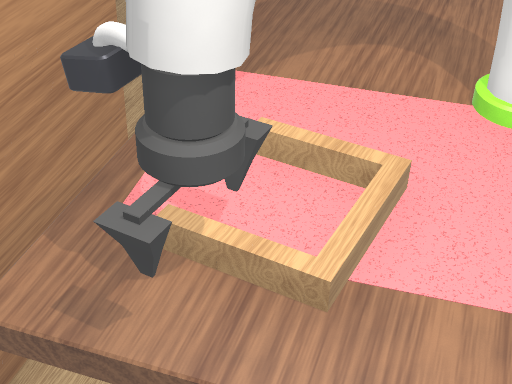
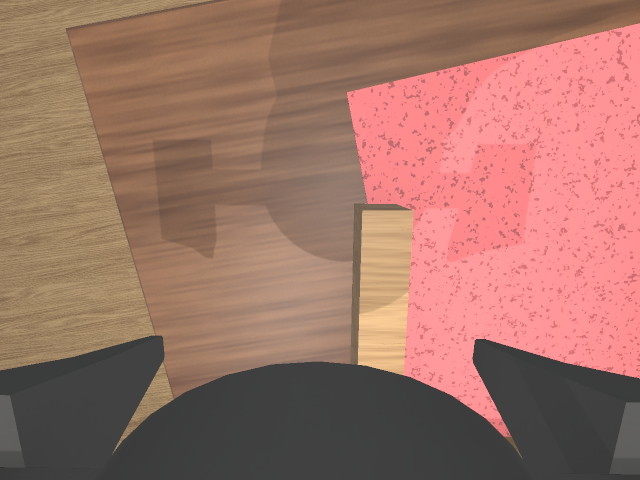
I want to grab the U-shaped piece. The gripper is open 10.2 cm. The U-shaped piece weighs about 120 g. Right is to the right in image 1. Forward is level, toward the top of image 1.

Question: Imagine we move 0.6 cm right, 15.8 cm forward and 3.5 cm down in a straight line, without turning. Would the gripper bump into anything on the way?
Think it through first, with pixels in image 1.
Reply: Path of the gripper's tip: [193, 228] to [213, 146]
Height above the table: 4.5 cm to 1.0 cm
After 8.1 cm, a finger hits the U-shaped piece at [171, 218].
Answer: Yes
